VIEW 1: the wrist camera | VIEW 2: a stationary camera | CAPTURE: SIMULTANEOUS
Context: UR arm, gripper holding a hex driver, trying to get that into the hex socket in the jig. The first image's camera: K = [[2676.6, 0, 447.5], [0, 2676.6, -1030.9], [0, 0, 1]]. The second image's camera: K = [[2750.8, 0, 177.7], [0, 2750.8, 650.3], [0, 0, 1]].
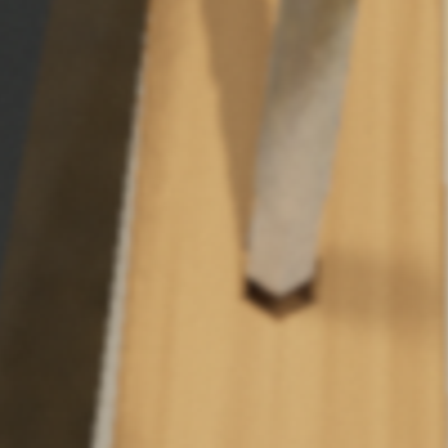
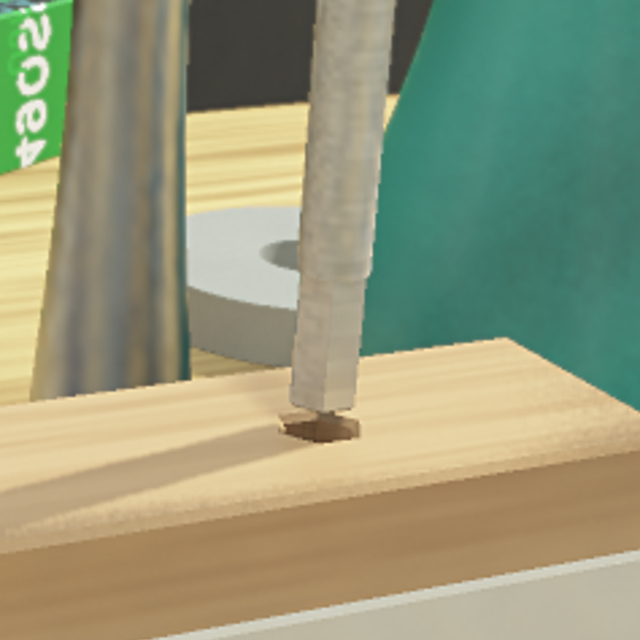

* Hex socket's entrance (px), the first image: (279, 274)
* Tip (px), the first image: (279, 260)
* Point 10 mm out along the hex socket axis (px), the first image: (291, 198)
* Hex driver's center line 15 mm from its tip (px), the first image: (297, 142)
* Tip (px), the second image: (321, 402)
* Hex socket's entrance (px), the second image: (318, 426)
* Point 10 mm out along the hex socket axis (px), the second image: (330, 294)
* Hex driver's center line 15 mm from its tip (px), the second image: (339, 201)
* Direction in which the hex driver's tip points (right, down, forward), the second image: [-0.06, 0.90, 0.44]
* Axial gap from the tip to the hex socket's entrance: 1.9 mm
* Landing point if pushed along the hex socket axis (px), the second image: (319, 427)
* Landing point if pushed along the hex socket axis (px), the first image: (277, 274)
